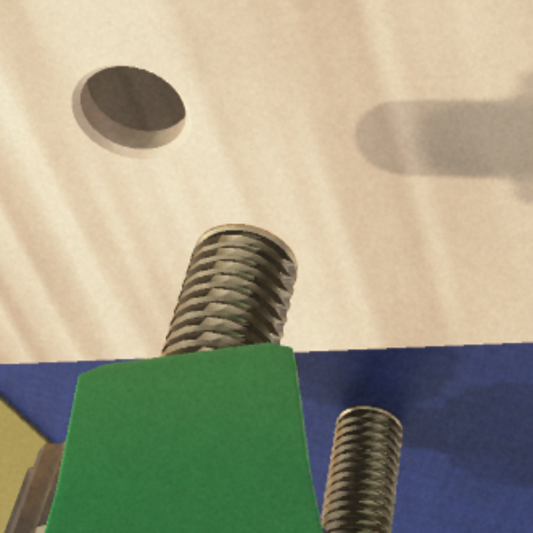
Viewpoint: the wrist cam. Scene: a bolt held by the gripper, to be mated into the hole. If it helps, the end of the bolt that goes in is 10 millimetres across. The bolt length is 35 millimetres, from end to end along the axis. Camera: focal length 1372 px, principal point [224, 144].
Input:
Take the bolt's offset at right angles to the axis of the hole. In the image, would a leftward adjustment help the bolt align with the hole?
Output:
Yes
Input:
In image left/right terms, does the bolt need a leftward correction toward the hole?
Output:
Yes
